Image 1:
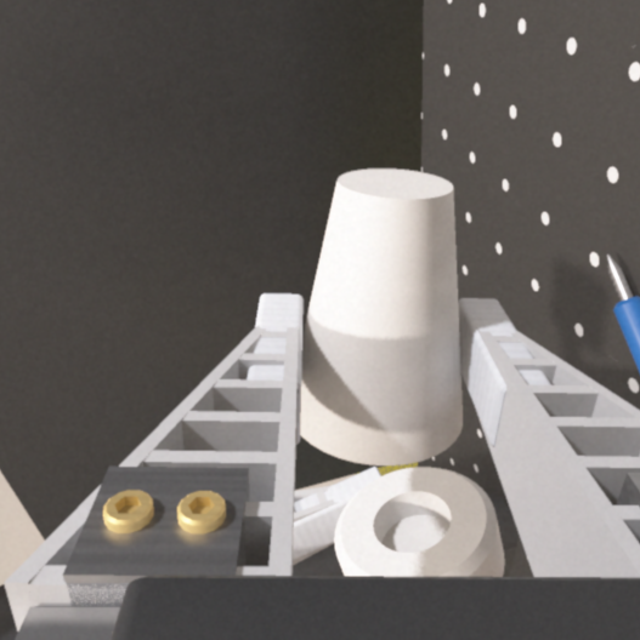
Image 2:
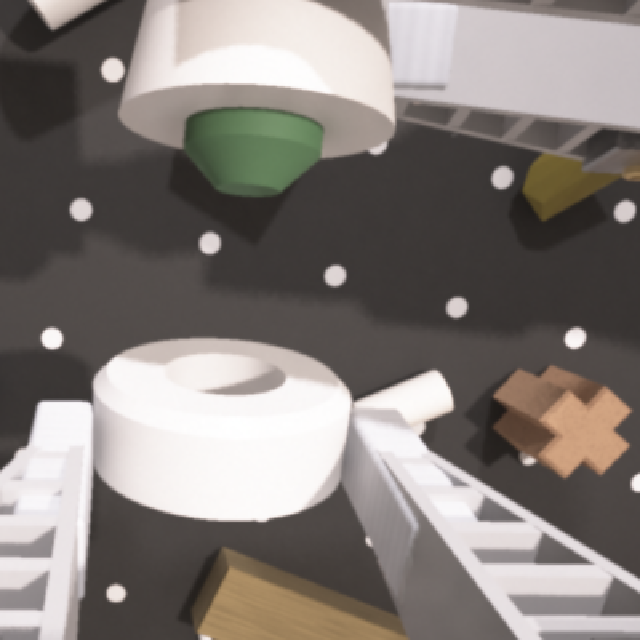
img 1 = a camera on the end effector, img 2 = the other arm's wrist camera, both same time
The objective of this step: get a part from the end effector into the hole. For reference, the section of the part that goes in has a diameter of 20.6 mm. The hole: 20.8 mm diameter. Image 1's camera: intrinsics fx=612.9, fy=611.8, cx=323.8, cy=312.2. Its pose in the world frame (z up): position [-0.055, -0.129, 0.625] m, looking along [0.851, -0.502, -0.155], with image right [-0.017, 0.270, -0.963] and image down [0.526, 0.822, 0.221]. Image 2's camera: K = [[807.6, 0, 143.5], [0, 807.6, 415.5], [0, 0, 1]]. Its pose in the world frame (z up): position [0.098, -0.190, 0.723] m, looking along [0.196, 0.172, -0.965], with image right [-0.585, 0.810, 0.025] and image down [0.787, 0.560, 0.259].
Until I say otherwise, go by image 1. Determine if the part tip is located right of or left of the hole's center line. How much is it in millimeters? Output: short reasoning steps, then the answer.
Tip at (372, 438), hole at (411, 520)
Gap along the axis ≈ 30.7 mm
Pushed straight in, it lands at (399, 528)
Its miss has a component of 13.6 px left
Scale that way ≈ 3.8 px/mm
Offset = 13.6 / 3.8 = 3.6 mm
Answer: left, 3.6 mm
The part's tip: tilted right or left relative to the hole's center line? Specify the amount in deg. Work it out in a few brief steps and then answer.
Tip at (372, 438)
50 mm back along its center line: (389, 243)
If it were straight, that would be at (315, 251)
The difference has a component of 74.0 px right
At about 4.89 px/mm, that's 74.0 / 4.89 = 15.1 mm
Its tail end leans asin(15.1 / 50) = 18° that way, so its tip points left
Answer: left, 18°
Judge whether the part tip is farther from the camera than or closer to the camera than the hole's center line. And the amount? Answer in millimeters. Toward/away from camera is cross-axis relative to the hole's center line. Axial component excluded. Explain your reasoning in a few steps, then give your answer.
Image 1: tip at (372, 438), hole at (411, 520)
Image 2: tip at (247, 190), hole at (224, 373)
Let g be the gap along the axis, d the offset away from image 1's camera, and s the offset to the right in image 1
s ≈ -3.6 mm
In image 1 it looks 20.2 mm out along the axis: 0.69 g + 0.72 d + 0.01 s = 20.2
In image 2 it looks 1.4 mm across the axis (right is positive): -1.0 d = 1.4
Solving: g = 30.8 mm, d = -1.4 mm
Answer: closer, 1.4 mm
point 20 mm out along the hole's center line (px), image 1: (394, 463)
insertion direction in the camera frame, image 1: [0.27, 0.86, 0.44]
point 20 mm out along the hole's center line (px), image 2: (233, 255)
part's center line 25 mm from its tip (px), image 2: (264, 17)
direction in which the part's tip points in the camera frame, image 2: [-0.09, 0.99, 0.10]
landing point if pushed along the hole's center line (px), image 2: (232, 381)
